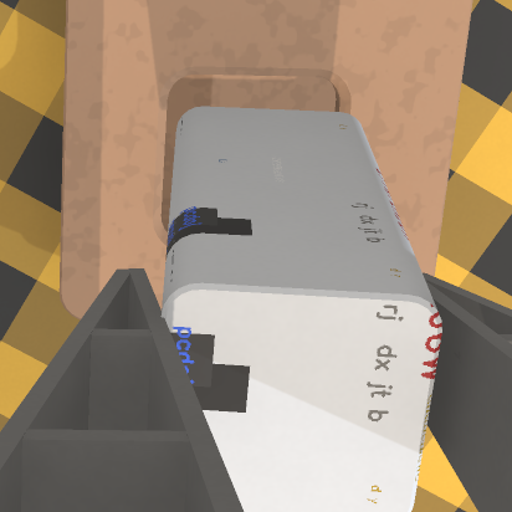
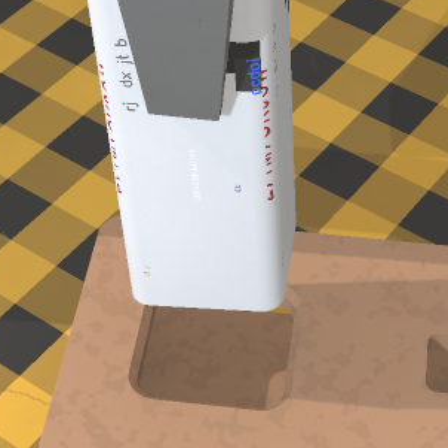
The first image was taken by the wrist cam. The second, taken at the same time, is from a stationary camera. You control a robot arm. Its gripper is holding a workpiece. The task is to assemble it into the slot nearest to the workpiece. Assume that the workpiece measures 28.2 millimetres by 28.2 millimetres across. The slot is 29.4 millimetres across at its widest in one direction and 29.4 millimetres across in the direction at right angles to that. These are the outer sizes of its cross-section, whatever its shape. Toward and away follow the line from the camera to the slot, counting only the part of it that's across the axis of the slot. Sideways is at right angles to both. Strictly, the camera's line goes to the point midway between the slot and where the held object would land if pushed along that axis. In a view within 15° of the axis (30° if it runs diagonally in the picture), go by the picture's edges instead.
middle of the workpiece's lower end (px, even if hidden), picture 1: (263, 197)
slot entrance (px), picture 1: (250, 162)
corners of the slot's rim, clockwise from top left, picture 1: (169, 75), (344, 78), (326, 246), (160, 242)
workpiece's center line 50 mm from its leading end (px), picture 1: (279, 329)
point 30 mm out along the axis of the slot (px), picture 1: (276, 209)
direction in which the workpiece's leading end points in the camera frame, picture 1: [0.12, -0.42, 0.90]
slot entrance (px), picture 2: (217, 339)
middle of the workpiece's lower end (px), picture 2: (216, 258)
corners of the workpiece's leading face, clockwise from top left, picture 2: (159, 209), (295, 215), (279, 312), (132, 304)
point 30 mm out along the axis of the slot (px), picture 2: (214, 237)
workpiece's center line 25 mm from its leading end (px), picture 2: (206, 151)
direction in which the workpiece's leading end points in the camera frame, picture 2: [0.05, 0.71, 0.70]
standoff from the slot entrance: 23.2 mm
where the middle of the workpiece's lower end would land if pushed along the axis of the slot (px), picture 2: (218, 335)
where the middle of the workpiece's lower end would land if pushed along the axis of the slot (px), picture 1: (244, 162)
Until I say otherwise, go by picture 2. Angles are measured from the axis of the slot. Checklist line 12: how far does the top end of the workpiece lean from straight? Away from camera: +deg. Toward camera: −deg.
6.0°
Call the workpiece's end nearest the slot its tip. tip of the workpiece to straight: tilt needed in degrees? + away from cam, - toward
+6.0°
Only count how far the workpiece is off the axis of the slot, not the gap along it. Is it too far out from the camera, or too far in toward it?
Too far out from the camera, 1.0 mm.
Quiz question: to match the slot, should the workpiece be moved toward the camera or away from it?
Toward it
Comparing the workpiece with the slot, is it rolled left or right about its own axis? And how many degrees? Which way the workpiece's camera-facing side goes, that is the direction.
0.0°
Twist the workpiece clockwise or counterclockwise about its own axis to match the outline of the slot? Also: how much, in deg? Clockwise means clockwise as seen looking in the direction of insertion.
0.0°
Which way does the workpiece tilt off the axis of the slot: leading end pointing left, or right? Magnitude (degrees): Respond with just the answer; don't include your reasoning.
right, 2.8°
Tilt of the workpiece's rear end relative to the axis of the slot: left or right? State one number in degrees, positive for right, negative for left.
-2.8
